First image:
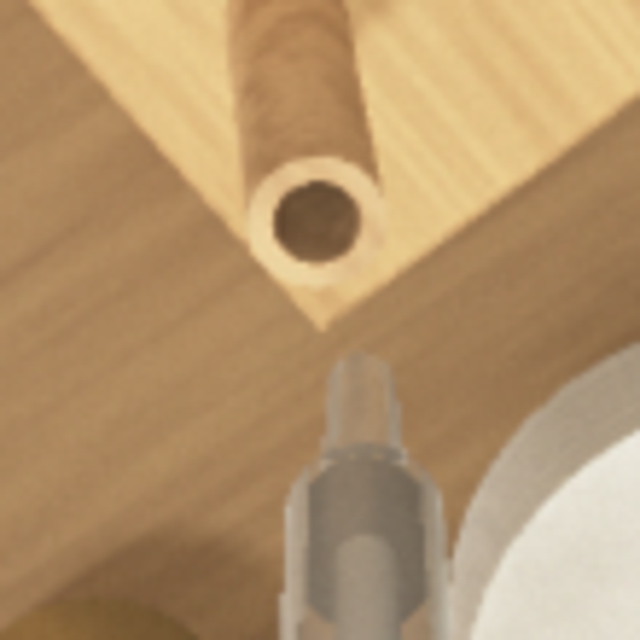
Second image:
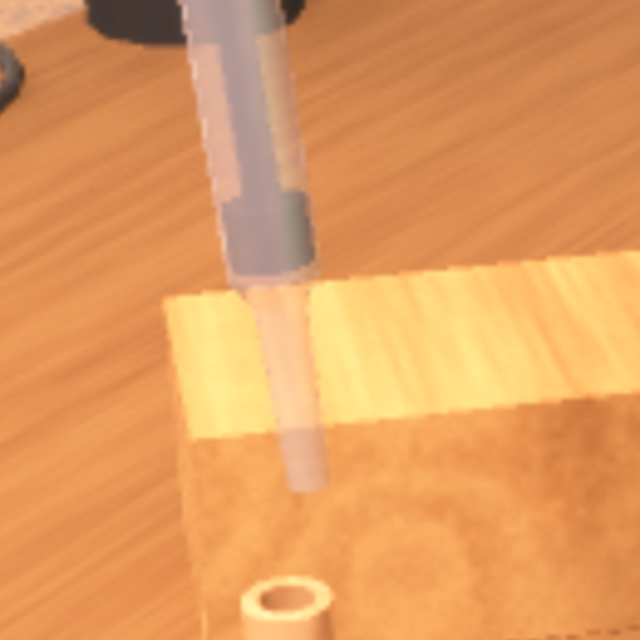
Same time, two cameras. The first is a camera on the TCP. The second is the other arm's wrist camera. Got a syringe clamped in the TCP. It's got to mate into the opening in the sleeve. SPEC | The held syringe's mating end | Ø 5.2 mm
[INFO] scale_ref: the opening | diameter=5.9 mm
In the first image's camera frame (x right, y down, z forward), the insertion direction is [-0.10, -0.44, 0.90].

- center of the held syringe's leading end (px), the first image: (361, 383)
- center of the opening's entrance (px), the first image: (317, 222)
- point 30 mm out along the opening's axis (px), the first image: (349, 424)
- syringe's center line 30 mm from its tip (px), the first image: (365, 571)
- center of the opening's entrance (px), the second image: (286, 598)
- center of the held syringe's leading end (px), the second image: (309, 484)
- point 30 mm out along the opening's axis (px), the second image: (266, 326)
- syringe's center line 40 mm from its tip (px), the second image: (244, 90)
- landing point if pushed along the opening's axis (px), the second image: (318, 615)
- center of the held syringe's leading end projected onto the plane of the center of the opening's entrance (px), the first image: (345, 287)
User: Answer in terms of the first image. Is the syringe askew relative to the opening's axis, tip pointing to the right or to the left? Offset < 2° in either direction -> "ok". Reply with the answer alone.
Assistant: right
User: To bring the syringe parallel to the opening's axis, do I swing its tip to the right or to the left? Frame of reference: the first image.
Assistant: left
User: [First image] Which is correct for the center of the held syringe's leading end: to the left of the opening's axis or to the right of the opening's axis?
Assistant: right
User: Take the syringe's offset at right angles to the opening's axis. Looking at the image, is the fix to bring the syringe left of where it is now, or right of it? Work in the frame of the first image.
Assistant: The fix is to bring it left.
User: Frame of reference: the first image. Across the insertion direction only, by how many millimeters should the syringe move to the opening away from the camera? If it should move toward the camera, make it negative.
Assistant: -4.9 mm
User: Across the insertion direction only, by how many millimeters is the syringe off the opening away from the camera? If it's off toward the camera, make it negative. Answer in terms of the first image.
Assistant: +4.9 mm
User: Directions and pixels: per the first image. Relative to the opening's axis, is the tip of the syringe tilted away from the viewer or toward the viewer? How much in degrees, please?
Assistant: away, 6°
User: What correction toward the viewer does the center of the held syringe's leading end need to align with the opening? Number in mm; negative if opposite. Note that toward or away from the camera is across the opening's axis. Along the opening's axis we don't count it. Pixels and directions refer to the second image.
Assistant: -4.0
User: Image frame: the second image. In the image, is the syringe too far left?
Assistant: No
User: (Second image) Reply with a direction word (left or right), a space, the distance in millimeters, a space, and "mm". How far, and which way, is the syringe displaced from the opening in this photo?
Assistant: right 3.1 mm
